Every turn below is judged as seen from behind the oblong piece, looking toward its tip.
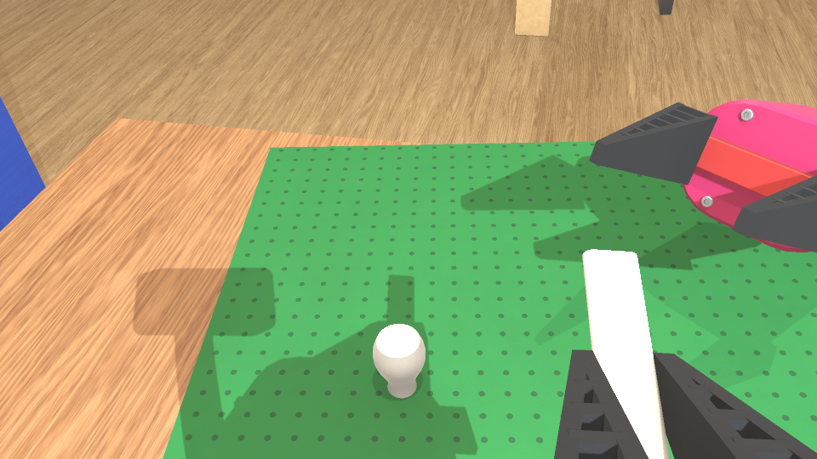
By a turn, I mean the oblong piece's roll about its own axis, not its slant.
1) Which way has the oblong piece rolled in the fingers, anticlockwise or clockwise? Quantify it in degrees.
4° clockwise
